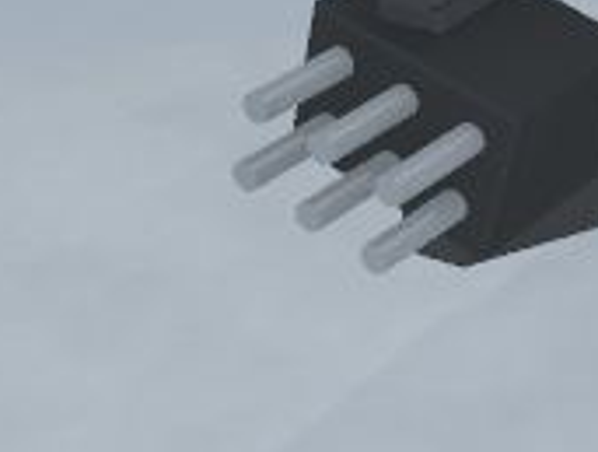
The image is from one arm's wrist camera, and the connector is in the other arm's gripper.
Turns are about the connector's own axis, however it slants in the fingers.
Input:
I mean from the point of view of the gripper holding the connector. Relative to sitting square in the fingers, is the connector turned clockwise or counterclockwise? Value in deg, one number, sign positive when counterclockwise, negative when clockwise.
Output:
17
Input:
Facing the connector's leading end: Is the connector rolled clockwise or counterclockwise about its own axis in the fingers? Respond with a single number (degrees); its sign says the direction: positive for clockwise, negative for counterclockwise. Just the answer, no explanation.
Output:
17
